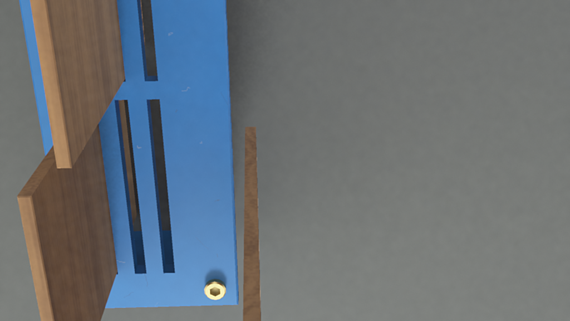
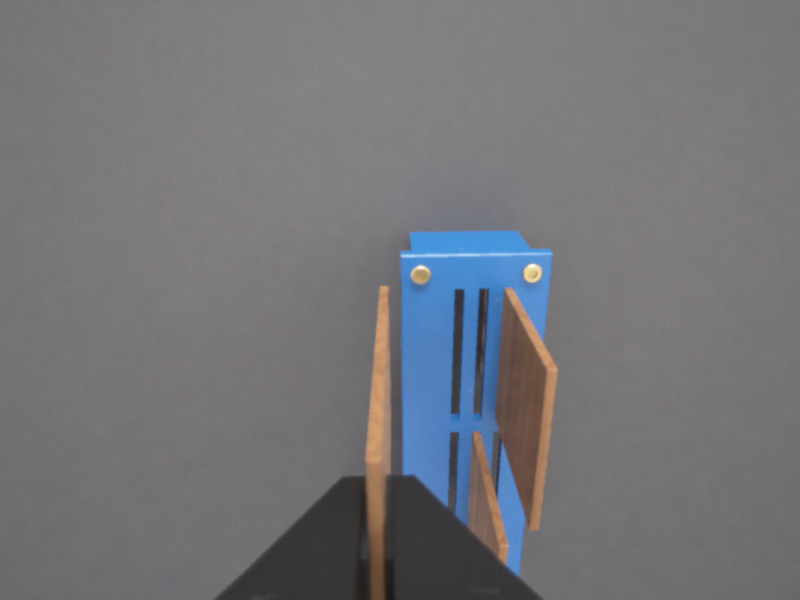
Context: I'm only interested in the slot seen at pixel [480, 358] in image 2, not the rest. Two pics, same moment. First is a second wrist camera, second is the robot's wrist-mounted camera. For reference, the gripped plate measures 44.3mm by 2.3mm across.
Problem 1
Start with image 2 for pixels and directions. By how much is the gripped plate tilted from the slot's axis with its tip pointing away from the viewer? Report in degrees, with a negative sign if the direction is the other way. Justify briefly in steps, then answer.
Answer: If it were straight, the gripped plate would be seen about 29° from end-on
It's seen about 27° from end-on
Its tail end leans 29 - 27 = 2° toward the viewer, so its tip points away from the viewer
=> 2
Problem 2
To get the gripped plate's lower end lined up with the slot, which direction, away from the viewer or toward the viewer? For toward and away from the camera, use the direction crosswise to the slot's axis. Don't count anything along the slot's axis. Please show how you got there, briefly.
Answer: Image 2: tip at (385,359), slot at (480,358)
Image 1: tip at (253,216), slot at (131,192)
Let g be the gap along the axis, d the offset away from image 2's camera, and s the offset to the right in image 2
s ≈ -27.2 mm
In image 2 it looks -7.5 mm out along the axis: 0.51 g + 0.85 d + 0.14 s = -7.5
In image 1 it looks -4.0 mm out along the axis: 0.48 g - 0.74 d + 0.47 s = -4.0
Solving: g = 6.0 mm, d = -8.0 mm
=> away
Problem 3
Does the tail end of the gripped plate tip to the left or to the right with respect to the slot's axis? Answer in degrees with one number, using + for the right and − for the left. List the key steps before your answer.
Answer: Tip at (385,359)
50 mm back along its center line: (381,474)
If it were straight, that would be at (385,481)
The difference has a component of 2.1 px to the left
At about 4.98 px/mm, that's 2.1 / 4.98 = 0.4 mm
Its tail end leans asin(0.4 / 50) = 0° that way
=> 0
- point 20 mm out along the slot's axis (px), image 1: (114,236)
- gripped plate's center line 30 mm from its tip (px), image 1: (254,299)
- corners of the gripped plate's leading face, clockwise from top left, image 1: (245,126), (255,126), (260,295), (251,295)
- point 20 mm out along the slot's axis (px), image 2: (492,395)
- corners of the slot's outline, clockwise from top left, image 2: (479,288), (489,288), (481,420), (472,421)
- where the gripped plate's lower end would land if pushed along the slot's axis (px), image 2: (385,348)
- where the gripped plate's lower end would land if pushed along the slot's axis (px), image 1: (253,203)
